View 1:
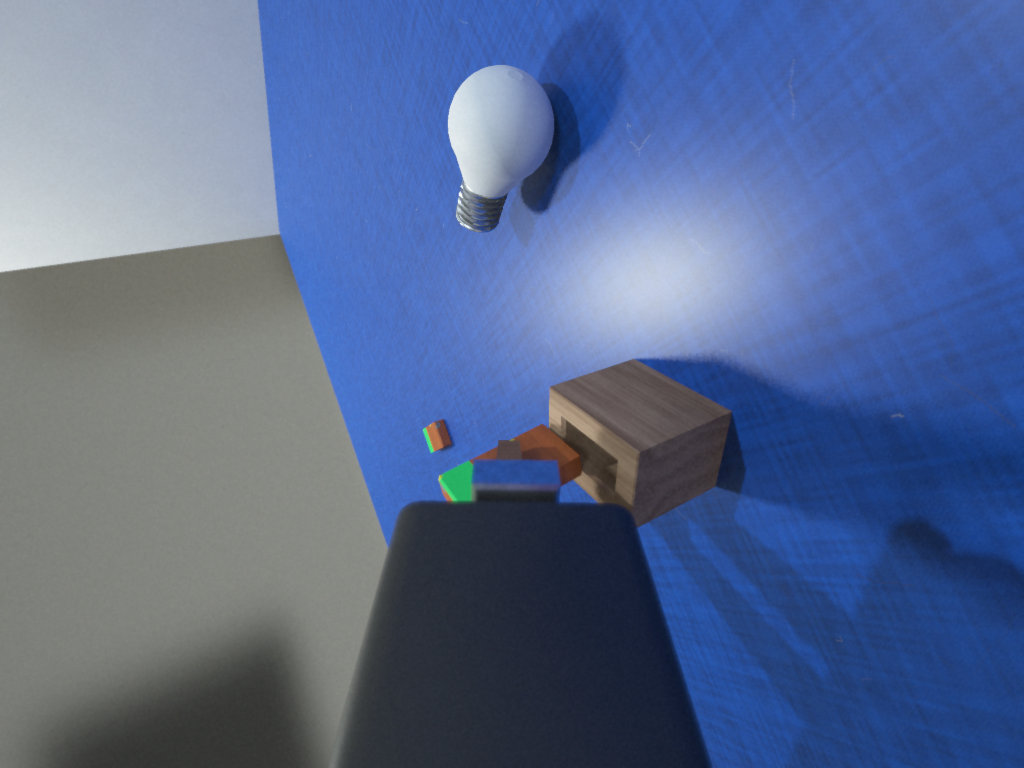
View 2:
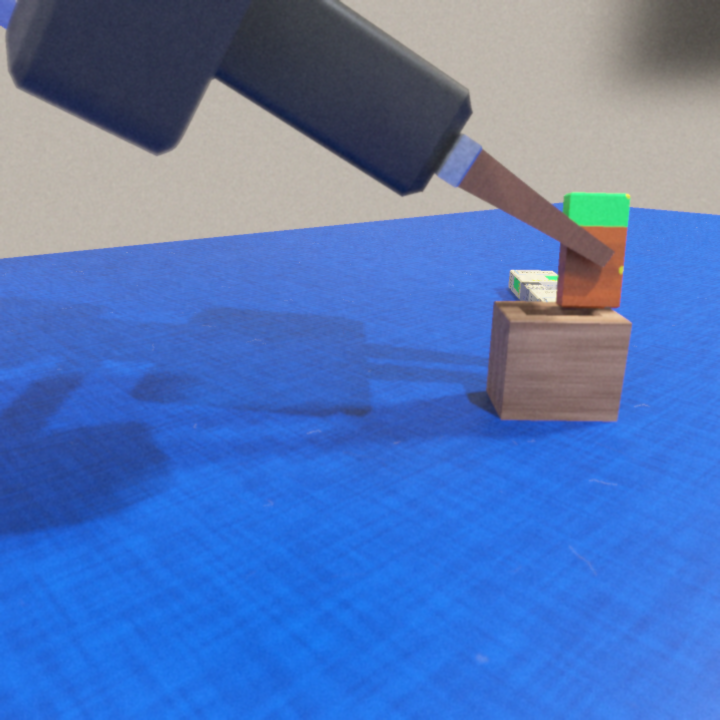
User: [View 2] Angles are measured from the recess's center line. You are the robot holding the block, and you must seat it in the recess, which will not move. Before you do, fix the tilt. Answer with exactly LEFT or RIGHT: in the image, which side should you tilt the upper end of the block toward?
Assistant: RIGHT
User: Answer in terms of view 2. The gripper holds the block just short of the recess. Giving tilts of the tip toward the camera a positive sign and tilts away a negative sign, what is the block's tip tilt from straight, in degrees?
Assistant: +8°
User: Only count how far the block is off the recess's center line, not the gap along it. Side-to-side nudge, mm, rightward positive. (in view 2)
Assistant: -8.3 mm
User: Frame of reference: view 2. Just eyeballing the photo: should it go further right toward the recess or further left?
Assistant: It should go further left.
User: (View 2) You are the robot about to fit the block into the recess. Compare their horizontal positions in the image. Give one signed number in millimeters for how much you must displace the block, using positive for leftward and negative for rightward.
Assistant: +8.3 mm
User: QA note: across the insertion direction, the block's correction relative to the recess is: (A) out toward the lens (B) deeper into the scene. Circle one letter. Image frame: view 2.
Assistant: A
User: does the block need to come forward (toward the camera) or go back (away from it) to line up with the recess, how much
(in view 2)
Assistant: forward, 6.1 mm
